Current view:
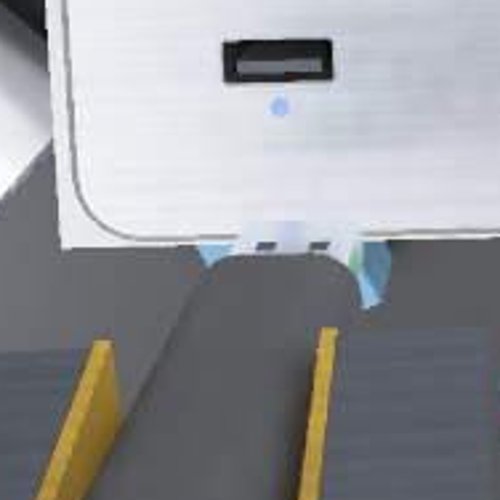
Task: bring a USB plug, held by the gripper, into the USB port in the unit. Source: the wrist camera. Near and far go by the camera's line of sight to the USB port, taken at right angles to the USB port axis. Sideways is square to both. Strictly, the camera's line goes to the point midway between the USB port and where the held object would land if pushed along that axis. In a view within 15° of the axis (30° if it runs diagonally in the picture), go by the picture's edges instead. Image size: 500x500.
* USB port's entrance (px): (277, 60)
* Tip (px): (304, 239)
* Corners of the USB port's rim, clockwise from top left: (221, 40), (331, 37), (333, 80), (223, 83)
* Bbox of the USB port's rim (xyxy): [221, 37, 333, 83]
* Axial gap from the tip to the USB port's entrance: 12.2 mm
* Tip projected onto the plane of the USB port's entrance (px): (323, 195)
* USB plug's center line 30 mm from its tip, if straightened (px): (239, 395)
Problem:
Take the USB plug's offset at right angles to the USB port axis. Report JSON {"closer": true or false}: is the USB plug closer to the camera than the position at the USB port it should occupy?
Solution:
{"closer": false}
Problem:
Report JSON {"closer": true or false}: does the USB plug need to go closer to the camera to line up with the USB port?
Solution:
{"closer": true}
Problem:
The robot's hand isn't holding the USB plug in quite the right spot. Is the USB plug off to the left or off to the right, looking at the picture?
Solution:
It's off to the right.
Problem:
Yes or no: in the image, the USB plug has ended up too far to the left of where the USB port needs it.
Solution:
No
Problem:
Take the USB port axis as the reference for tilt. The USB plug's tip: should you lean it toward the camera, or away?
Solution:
away
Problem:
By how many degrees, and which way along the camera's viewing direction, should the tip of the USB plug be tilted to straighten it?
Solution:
4.4° away from the camera
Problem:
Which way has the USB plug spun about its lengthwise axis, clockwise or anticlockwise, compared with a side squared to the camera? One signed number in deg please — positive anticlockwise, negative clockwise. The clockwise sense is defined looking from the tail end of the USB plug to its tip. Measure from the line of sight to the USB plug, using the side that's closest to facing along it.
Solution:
23.7
